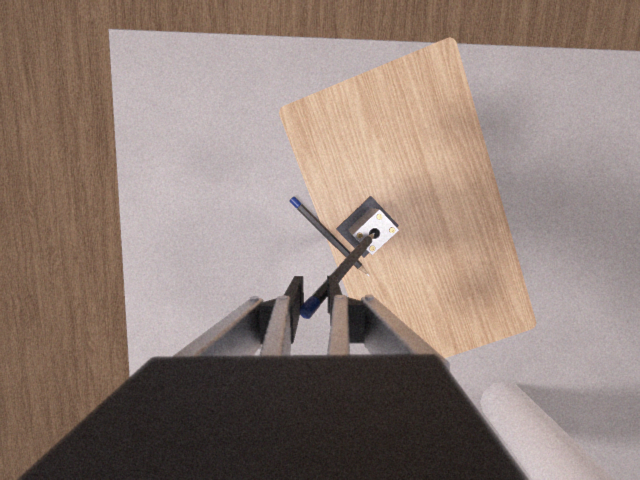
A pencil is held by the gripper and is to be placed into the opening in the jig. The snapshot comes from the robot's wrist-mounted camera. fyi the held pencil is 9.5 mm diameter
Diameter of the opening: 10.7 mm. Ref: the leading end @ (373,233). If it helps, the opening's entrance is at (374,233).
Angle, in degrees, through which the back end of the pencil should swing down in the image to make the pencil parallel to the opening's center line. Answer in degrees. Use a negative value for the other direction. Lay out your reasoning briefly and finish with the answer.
Leading end at (373,233)
50 mm back along its center line: (356,253)
If it were straight, that would be at (384,240)
The difference has a component of 14.4 px down in the image
At about 1.11 px/mm, that's 14.4 / 1.11 = 13.0 mm
Its back end leans asin(13.0 / 50) = 15° that way, so its leading end points up in the image
=> -15
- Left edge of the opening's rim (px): (369,233)
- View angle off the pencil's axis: 28 degrees
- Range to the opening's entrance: 29.3 cm
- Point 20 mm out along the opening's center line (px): (378,235)
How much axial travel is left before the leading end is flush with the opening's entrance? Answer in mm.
Can't tell exactly when looking along the axis: roughly 0 to 11 mm. A side view would help.
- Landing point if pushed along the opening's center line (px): (373,233)
